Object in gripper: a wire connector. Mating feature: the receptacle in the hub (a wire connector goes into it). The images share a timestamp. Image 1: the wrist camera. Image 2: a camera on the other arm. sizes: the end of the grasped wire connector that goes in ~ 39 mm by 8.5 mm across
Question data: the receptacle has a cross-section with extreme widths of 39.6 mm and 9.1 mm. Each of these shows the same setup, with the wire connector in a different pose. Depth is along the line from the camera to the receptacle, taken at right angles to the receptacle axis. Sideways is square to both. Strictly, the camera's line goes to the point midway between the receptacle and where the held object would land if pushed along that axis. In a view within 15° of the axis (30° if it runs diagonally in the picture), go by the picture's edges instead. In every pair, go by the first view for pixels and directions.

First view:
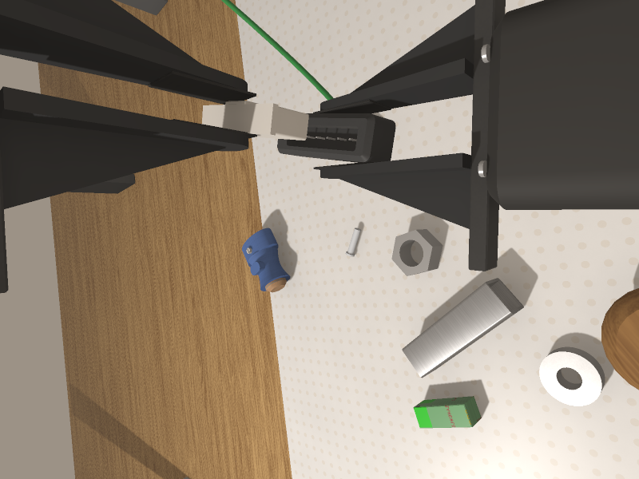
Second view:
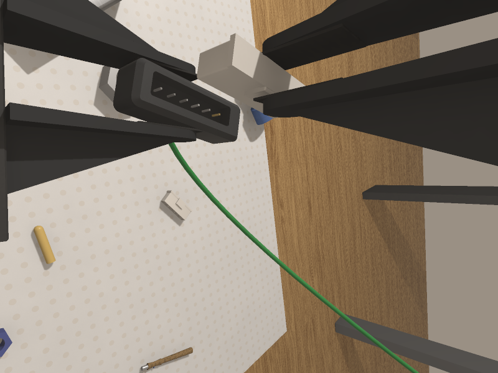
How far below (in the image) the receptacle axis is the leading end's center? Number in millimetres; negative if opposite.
-0.3

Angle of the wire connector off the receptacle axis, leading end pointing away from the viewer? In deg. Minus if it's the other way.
0

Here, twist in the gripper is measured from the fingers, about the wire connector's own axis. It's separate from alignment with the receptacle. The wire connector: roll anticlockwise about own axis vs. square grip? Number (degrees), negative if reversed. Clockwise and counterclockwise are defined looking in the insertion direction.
-10

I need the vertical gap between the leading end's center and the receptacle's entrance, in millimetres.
25.5 mm

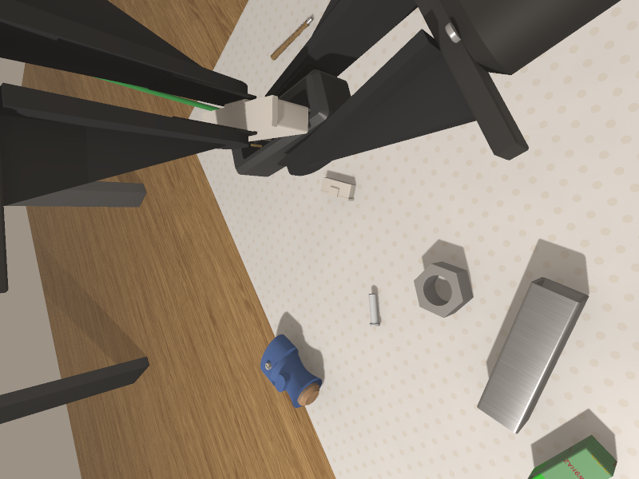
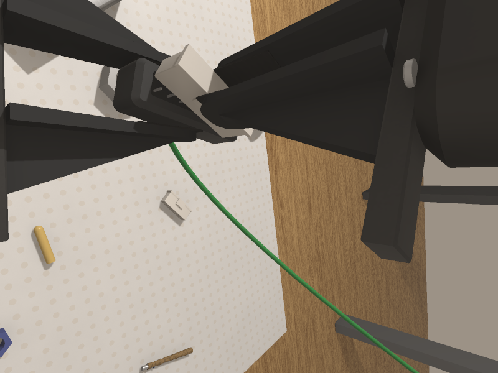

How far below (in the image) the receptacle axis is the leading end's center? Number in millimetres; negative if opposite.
-0.1

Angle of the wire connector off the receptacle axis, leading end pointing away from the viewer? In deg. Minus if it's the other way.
0

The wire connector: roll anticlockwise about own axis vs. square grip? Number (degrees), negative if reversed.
-3

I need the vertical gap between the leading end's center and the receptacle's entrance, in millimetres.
0.1 mm

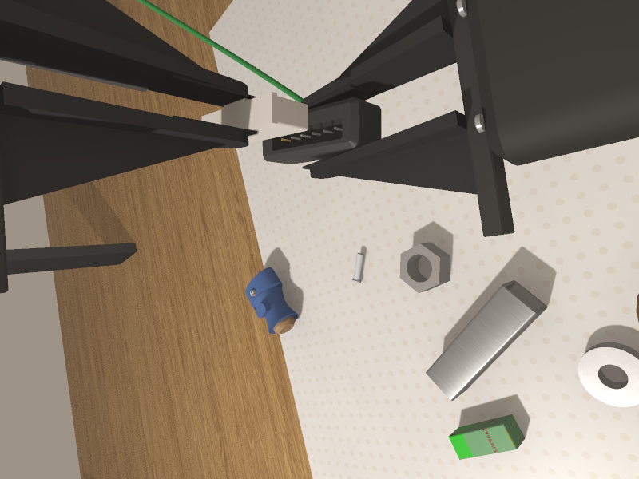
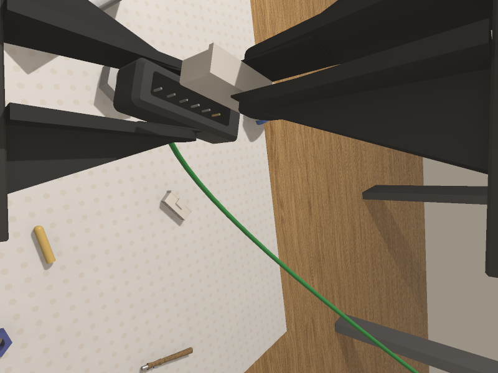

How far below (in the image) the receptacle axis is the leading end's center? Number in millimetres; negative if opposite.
0.0

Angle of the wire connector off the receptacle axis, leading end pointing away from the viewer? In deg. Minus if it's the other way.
0

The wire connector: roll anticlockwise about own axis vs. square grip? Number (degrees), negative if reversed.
0

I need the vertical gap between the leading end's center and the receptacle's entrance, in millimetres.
16.6 mm

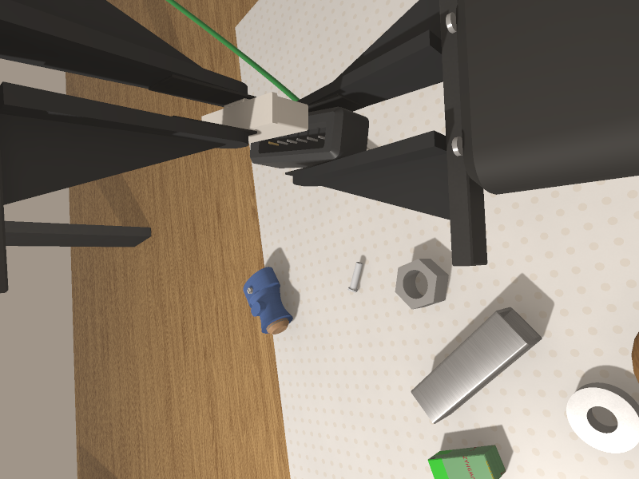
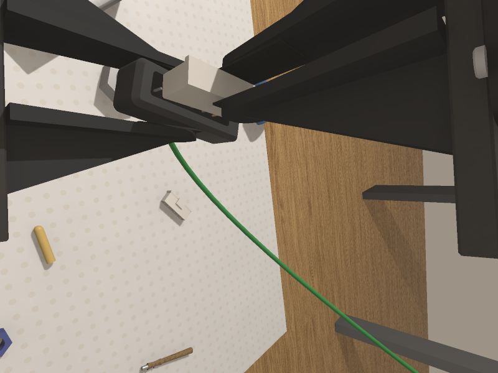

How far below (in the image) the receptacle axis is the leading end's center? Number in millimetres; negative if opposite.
-2.6

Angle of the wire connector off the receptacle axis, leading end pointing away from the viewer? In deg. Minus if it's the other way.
4

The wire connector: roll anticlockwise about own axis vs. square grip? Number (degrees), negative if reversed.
0

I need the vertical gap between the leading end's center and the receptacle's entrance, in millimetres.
9.9 mm

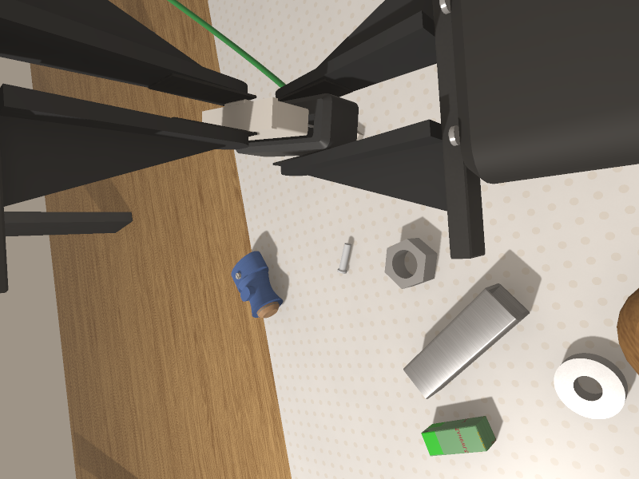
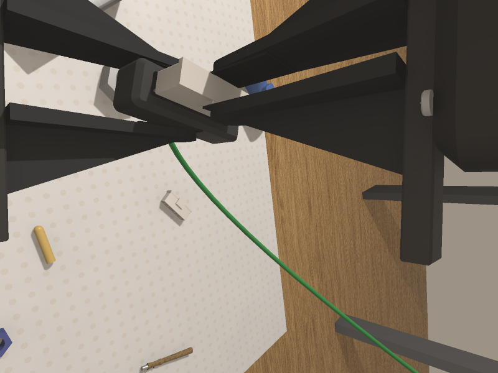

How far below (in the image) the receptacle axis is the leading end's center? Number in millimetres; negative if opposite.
-0.1

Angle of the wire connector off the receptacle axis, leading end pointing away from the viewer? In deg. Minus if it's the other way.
0

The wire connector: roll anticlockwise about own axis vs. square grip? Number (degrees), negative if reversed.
-5

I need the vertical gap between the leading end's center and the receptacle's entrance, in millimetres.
1.9 mm

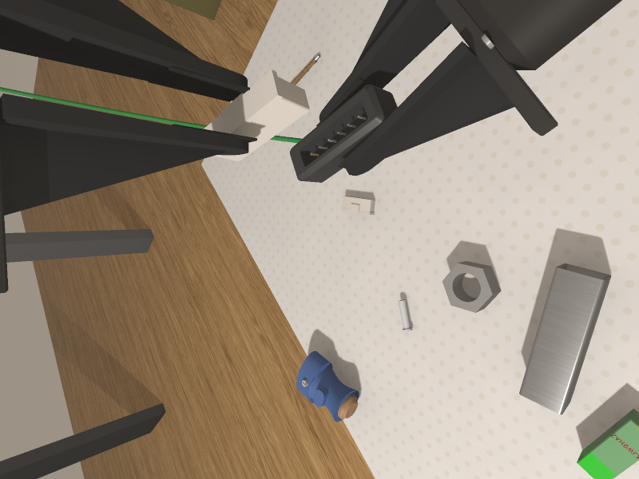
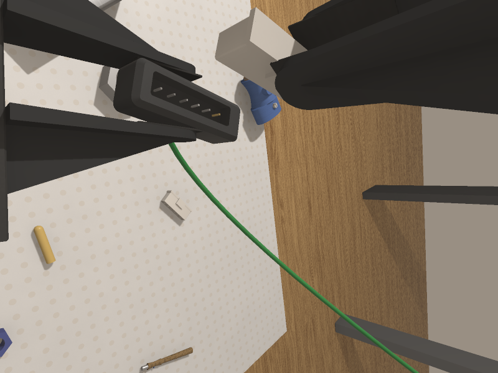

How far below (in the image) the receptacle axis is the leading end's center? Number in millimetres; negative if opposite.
1.9

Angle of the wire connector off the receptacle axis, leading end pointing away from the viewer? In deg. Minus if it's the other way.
3

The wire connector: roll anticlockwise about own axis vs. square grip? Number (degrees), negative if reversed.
21

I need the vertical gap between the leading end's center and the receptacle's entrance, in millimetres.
35.2 mm
